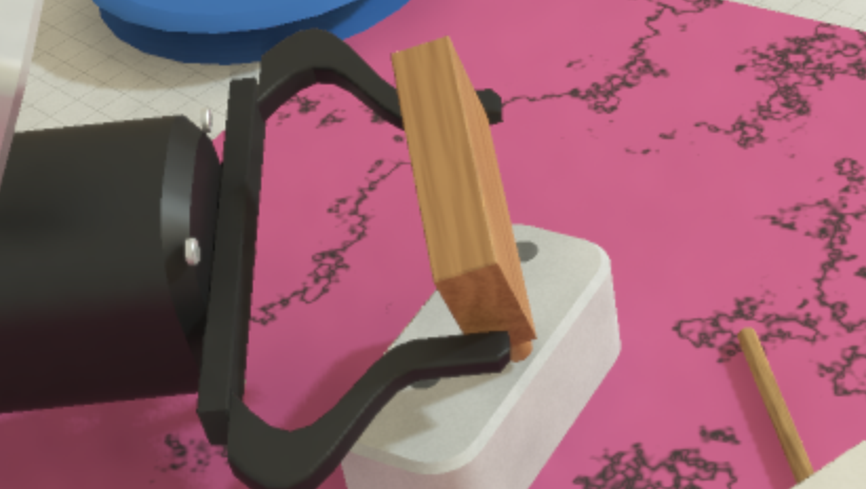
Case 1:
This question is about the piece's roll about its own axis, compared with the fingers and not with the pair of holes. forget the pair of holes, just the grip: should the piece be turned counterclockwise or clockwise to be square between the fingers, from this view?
clockwise
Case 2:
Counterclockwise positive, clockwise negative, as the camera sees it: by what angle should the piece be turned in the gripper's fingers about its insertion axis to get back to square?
-7°
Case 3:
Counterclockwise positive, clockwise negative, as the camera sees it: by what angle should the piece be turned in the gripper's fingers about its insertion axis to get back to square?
-7°
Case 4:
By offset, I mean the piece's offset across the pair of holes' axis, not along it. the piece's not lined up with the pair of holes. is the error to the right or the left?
to the right
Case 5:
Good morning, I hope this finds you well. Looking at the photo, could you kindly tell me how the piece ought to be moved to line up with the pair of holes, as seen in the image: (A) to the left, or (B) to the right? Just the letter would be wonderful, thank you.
A
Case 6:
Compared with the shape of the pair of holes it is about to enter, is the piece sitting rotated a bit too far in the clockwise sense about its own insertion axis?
No
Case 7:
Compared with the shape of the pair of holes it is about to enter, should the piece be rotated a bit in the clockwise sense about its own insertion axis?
Yes
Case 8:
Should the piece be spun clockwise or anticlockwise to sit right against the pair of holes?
clockwise
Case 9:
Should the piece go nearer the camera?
Yes
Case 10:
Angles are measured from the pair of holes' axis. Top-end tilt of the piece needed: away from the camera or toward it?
The top end needs tilting 16° away from the camera.
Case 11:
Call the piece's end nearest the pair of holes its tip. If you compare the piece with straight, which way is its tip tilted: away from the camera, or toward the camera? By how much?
Away from the camera, 16 degrees
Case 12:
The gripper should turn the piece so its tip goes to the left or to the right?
So the tip goes to the left.
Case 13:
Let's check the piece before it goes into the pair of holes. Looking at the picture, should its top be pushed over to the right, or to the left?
Right
